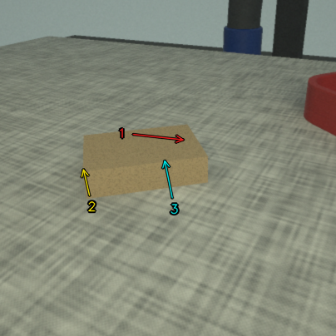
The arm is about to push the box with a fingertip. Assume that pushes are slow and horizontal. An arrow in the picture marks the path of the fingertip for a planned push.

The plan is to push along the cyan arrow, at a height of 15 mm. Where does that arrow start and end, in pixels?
From (172, 197) to (164, 160)

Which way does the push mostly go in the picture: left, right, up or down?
up

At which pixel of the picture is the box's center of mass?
(142, 157)

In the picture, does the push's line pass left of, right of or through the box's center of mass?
Right of it

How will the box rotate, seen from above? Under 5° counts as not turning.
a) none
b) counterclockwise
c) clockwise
b
